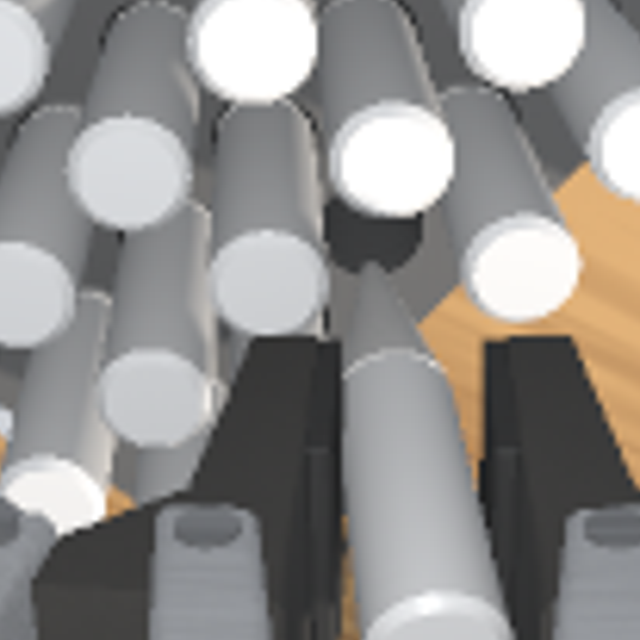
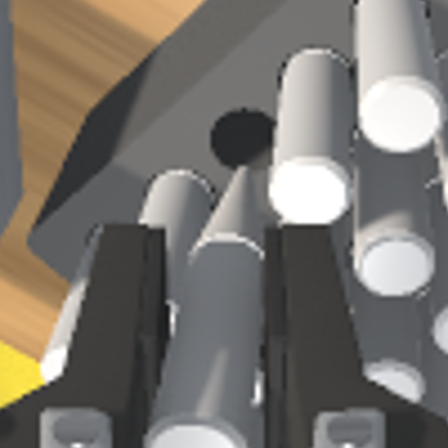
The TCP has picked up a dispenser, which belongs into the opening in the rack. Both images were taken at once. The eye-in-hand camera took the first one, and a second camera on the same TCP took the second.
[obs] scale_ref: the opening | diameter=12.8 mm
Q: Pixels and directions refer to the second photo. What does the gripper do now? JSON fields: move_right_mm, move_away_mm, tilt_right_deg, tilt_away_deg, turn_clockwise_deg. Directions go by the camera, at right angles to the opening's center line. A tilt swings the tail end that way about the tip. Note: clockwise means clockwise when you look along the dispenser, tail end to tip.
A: {"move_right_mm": -0.6, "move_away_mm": 0.3, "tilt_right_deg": 0, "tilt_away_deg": 0, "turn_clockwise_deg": 0}

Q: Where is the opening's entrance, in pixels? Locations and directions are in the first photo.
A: (370, 228)

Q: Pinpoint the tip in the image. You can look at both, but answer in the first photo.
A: (371, 270)

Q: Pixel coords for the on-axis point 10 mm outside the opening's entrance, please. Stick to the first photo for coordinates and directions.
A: (377, 265)

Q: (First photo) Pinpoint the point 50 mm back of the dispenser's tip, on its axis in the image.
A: (417, 537)

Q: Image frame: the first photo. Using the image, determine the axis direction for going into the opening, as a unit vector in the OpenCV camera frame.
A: [-0.10, -0.29, 0.95]

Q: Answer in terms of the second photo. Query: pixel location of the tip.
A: (245, 171)

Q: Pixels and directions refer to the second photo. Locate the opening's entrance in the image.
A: (246, 141)

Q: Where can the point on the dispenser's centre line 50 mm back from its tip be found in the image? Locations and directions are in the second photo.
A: (210, 368)

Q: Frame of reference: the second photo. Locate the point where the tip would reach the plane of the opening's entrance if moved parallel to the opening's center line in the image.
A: (250, 140)

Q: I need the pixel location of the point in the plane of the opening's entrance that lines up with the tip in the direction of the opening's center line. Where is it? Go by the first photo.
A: (365, 230)
